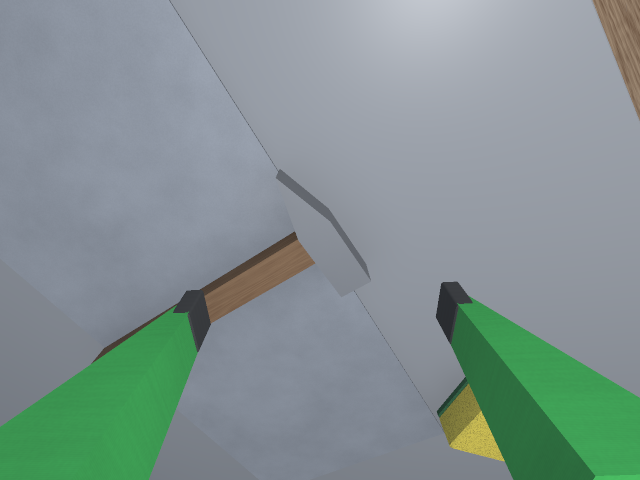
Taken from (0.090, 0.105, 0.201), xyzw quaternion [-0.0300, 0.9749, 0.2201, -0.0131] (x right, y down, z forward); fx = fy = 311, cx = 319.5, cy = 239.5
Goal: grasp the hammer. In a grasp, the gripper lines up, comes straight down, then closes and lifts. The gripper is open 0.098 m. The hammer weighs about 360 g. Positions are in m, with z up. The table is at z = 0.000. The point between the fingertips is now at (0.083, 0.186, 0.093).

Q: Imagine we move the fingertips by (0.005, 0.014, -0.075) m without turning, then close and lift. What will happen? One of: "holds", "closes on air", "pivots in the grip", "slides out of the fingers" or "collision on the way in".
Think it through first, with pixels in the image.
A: Open fingertips: (236, 253) and (385, 248)
Their height above the table: 0.018 m
Way in: clear.
The fingers overlap it by 0.005 m from their tips.
Width at the pads: 0.035 m
Once gripped, the pads press on it head-on.
Weight: about 360 g
Center of mass: (308, 251), 0.016 m horizontally from the middle of where it's gripped
The pads can hold that.
Answer: holds
